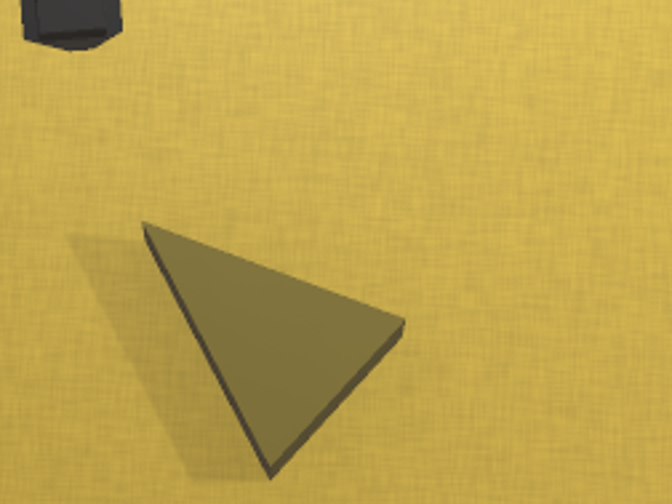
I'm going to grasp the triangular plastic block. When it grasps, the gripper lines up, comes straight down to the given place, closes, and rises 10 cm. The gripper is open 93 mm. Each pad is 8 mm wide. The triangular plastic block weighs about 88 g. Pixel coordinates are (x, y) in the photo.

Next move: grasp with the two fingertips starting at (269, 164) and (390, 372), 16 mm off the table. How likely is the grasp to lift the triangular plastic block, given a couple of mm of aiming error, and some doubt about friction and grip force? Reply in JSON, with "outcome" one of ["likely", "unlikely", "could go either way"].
{"outcome": "could go either way"}
